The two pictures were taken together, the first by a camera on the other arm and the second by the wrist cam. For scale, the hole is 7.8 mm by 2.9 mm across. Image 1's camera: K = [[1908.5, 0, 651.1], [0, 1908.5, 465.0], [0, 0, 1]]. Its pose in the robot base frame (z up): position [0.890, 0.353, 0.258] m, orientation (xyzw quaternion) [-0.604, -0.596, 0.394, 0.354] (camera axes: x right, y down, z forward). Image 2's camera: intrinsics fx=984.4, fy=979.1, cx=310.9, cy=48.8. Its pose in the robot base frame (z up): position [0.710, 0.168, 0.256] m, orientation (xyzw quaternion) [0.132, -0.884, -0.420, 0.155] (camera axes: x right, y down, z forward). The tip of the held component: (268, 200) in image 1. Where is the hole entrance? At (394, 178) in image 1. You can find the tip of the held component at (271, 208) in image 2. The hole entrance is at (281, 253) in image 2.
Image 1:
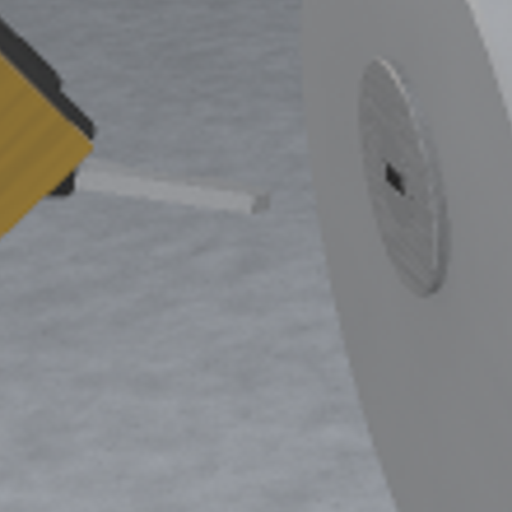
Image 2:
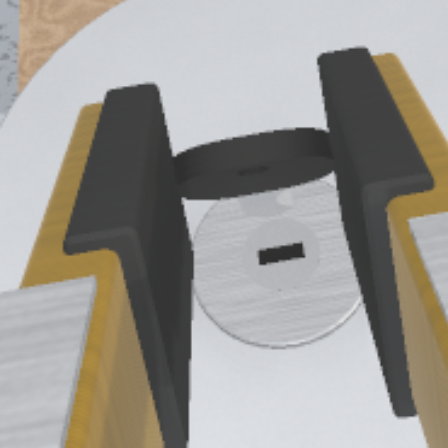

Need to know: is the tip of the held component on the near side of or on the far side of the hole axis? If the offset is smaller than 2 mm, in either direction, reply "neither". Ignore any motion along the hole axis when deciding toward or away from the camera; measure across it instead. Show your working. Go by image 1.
Image 1: leading end at (268, 200), hole at (394, 178)
Image 2: leading end at (271, 208), hole at (281, 253)
Let g be the gap along the axis, d the offset away from image 1's camera, and s the offset downward in image 1
s ≈ -0.2 mm
In image 1 it looks 16.6 mm out along the axis: 0.97 g + 0.26 d = 16.6
In image 2 it looks 0.0 mm across the axis (right is positive): 0.97 d - 0.26 s = 0.0
Solving: g = 17.1 mm, d = -0.1 mm
Answer: neither

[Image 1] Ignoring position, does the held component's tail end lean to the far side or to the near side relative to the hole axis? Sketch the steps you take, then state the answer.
If it were straight, the held component would be seen about 79° from end-on
It's seen about 73° from end-on
Its tail end leans 79 - 73 = 6° to the near side, so its leading end points to the far side
Answer: near side

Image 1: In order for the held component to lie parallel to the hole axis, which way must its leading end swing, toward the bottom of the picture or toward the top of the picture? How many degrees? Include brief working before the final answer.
Leading end at (268, 200)
20 mm back along its center line: (112, 177)
If it were straight, that would be at (112, 228)
The difference has a component of 50.5 px toward the top of the picture
At about 8.12 px/mm, that's 50.5 / 8.12 = 6.2 mm
Its tail end leans asin(6.2 / 20) = 18° that way, so its leading end points toward the bottom of the picture
Answer: up, 18°
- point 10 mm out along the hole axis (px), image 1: (322, 192)
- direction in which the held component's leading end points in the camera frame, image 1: [0.87, 0.08, 0.48]
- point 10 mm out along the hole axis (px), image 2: (275, 227)
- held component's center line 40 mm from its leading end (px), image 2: (251, 157)
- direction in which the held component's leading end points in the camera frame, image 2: [0.02, 0.30, 0.95]
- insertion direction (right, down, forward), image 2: [0.07, 0.60, 0.80]
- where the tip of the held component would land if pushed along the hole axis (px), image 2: (281, 254)
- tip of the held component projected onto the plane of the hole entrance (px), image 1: (394, 177)
